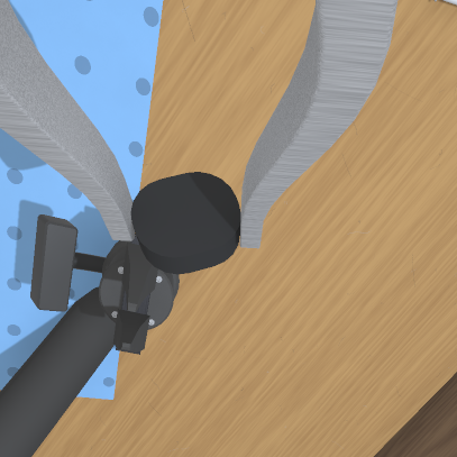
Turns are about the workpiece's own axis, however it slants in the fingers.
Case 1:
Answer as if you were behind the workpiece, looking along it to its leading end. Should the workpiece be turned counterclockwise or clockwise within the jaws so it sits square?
Clockwise

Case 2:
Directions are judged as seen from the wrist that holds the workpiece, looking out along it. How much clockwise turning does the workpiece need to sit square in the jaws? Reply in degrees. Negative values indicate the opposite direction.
20

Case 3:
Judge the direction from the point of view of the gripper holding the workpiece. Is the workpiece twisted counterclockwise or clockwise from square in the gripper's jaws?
Counterclockwise
